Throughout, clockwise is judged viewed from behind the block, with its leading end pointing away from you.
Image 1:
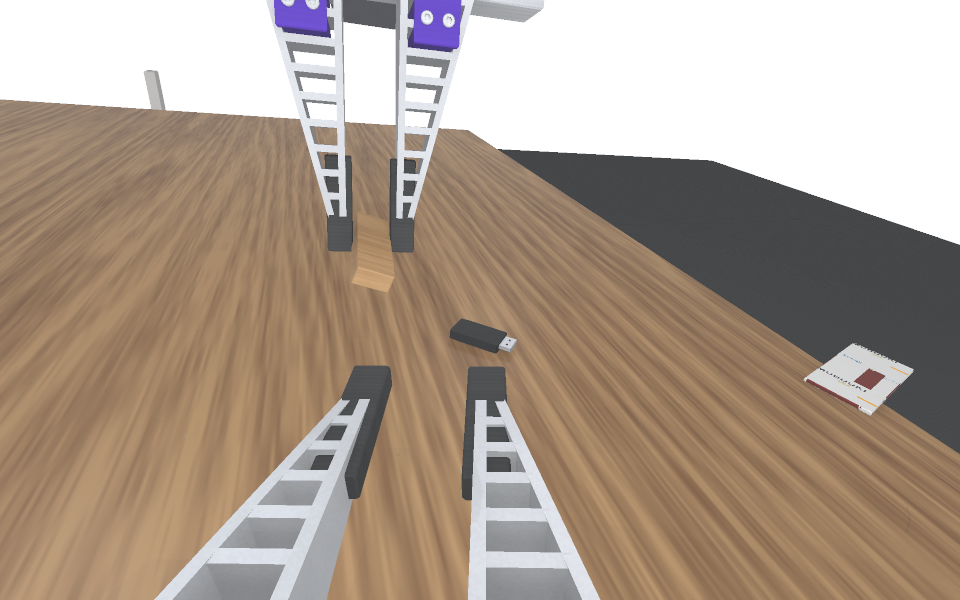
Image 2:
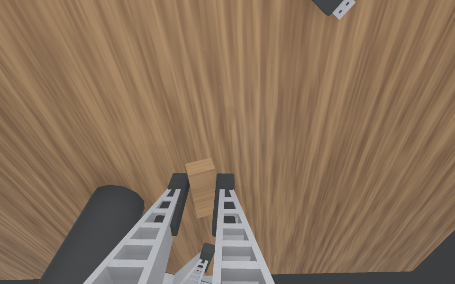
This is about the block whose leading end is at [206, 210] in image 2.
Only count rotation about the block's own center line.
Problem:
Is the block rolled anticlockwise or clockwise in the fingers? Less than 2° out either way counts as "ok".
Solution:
anticlockwise
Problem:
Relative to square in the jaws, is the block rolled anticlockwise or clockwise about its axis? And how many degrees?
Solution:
anticlockwise, 19°
